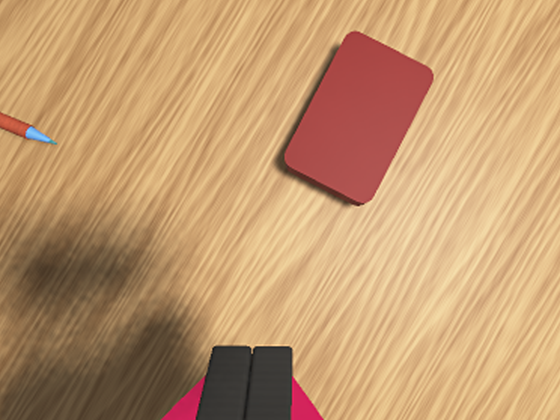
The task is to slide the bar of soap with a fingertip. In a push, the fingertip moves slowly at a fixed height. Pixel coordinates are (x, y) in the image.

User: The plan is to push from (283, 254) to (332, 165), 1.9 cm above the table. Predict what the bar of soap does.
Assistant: It slides along with almost no turn.
